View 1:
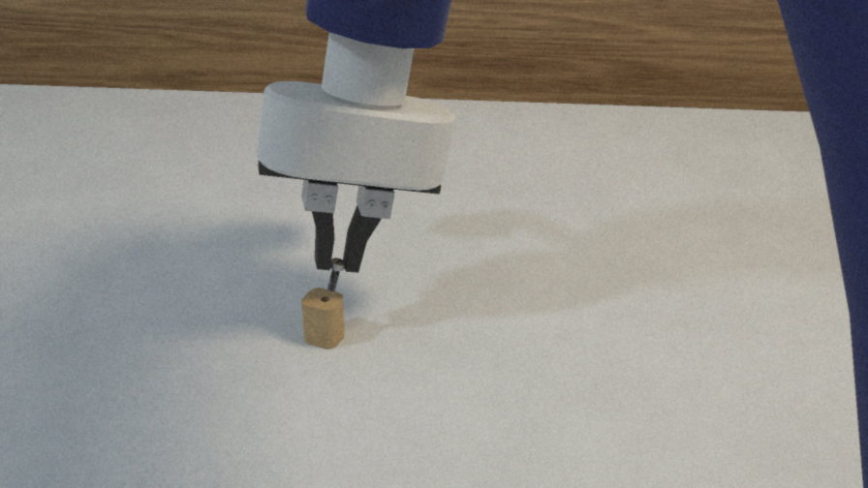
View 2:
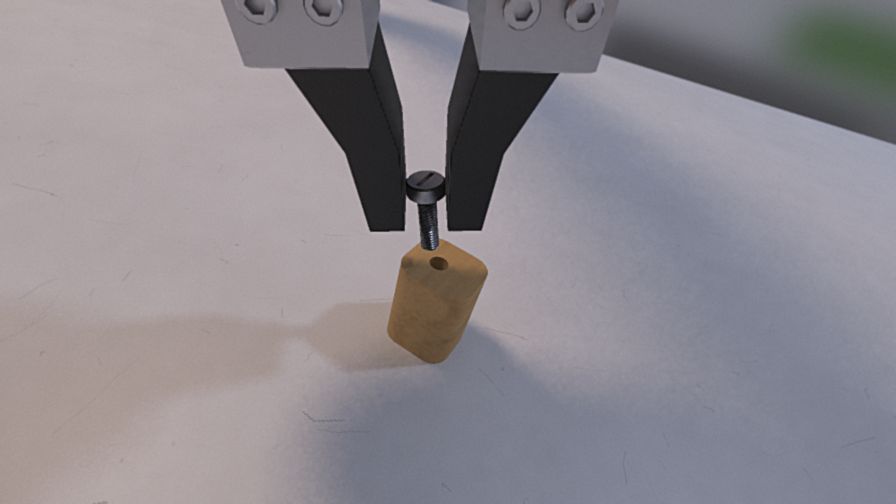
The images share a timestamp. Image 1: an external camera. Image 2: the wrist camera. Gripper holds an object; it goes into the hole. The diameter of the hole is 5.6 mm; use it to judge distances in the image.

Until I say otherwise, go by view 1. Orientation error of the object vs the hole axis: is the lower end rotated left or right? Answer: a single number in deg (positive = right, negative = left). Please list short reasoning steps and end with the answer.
Lower end at [331, 289]
20 mm back along its center line: [338, 262]
If it were straight, that would be at [329, 261]
The difference has a component of 8.7 px right
At about 1.7 px/mm, that's 8.7 / 1.7 = 5.1 mm
Its upper end leans asin(5.1 / 20) = 15° that way, so its lower end points left
So: -15
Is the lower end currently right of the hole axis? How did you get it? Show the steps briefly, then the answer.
Lower end at [331, 289], hole at [325, 299]
Gap along the axis ≈ 6.3 mm
Pushed straight in, it lands at [331, 298]
Its miss has a component of 6.4 px right
Scale that way ≈ 1.67 px/mm
Offset = 6.4 / 1.67 = 3.8 mm
So: yes
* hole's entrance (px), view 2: [439, 263]
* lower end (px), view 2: [430, 245]
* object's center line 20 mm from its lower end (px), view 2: [425, 180]
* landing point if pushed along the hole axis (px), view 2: [425, 262]
